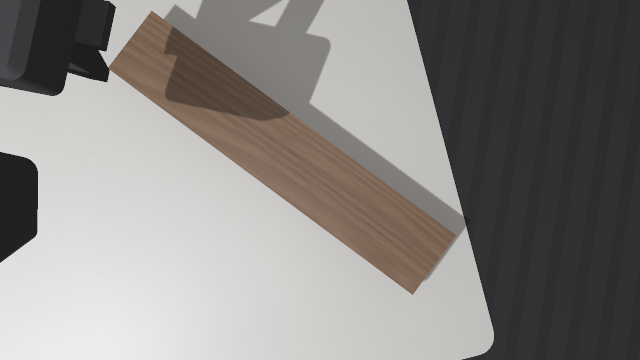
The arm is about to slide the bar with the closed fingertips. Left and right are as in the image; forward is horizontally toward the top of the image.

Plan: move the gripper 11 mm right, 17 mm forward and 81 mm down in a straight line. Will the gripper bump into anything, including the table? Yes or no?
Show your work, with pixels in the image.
Path of the gripper's tip: [99, 74] to [168, 78]
Height above the table: 69 mm to -13 mm
After 51 mm, a finger hits the bar at [142, 81].
Answer: Yes
